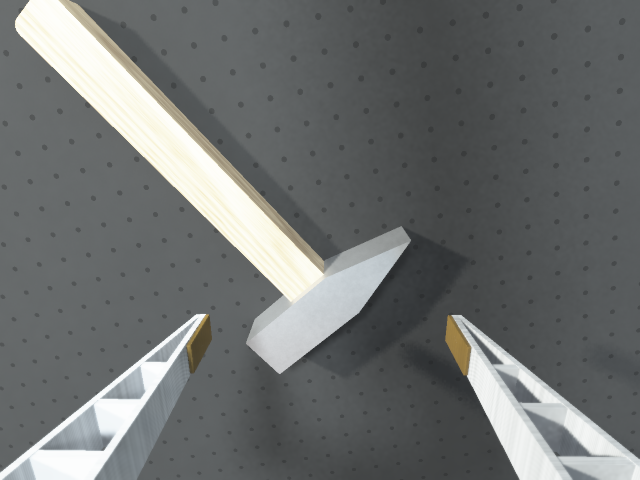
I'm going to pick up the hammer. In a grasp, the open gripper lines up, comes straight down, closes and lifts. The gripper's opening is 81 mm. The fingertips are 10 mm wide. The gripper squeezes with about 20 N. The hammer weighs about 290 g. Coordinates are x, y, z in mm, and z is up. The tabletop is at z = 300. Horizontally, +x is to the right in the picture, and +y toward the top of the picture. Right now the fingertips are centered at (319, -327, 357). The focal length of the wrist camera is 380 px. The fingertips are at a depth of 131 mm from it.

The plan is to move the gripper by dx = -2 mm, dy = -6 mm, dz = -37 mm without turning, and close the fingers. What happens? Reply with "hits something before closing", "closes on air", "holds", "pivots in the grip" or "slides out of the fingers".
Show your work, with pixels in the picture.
Open fingertips: (233, 294) and (415, 294)
Their height above the table: 19 mm
Way in: clear.
The fingers overlap it by 3 mm from their tips.
Width at the pads: 37 mm
Once gripped, the pads press on it about 10° from head-on.
Weight: about 290 g
Center of mass: (306, 289), 14 mm horizontally from the middle of where it's gripped
The pads can hold that.
Answer: holds

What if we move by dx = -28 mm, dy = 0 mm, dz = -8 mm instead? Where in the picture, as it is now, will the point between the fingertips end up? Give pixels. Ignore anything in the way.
(250, 314)

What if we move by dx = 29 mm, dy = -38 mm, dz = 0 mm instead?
(404, 418)

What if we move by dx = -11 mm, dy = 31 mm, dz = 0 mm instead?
(293, 242)

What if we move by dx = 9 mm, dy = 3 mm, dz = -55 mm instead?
(347, 261)

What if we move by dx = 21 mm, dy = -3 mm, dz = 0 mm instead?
(389, 335)

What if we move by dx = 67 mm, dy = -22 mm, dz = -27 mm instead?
(484, 342)
